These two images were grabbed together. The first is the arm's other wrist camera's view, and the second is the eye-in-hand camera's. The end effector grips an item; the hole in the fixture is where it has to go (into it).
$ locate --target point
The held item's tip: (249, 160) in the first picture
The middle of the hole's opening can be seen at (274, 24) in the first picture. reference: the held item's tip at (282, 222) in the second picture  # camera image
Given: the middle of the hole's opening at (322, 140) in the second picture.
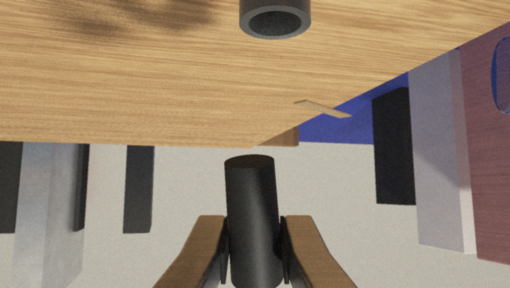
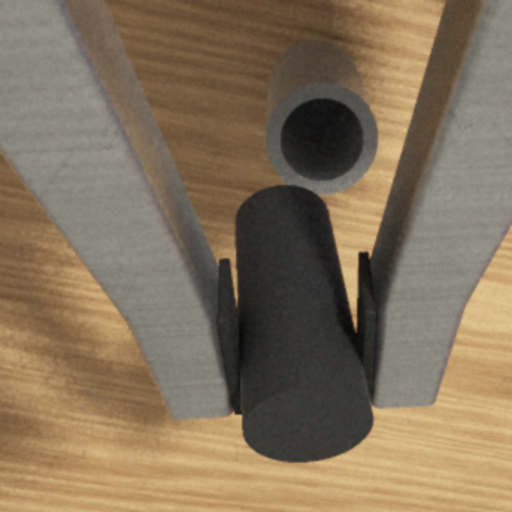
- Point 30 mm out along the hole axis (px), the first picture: (275, 113)
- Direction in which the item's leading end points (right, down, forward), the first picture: [-0.06, -0.97, -0.23]
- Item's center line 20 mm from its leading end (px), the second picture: (293, 312)
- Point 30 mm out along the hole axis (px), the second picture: (329, 187)
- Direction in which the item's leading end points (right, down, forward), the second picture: [-0.11, -0.77, 0.62]
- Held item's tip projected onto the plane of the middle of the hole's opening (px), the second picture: (282, 143)
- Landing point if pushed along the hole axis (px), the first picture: (249, 24)
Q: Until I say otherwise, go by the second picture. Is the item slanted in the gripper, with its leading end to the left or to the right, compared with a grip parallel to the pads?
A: Left
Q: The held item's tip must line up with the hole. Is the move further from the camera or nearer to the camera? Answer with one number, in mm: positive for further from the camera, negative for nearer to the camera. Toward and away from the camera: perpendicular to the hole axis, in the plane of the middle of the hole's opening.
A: 0
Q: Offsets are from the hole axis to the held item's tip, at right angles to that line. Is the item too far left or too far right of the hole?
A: left
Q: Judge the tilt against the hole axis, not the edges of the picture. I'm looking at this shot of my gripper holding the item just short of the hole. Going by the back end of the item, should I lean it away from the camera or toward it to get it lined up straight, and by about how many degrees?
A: Toward the camera, 21°
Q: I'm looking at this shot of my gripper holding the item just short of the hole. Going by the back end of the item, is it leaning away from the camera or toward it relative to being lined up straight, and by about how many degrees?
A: Away from the camera, 21°
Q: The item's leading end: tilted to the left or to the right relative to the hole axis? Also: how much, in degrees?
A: 3° left
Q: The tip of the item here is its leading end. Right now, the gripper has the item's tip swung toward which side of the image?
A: Left
